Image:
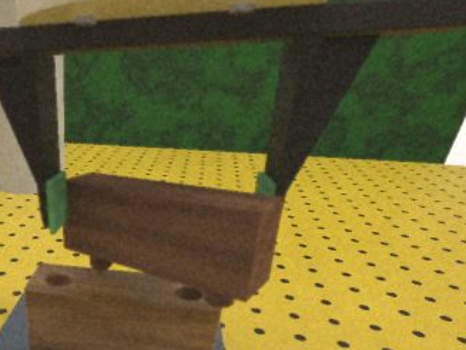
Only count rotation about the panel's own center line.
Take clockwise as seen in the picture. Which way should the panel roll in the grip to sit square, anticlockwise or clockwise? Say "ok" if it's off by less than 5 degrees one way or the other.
Anticlockwise
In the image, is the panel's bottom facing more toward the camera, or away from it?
Away
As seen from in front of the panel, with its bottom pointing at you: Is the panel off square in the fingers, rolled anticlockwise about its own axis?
Yes
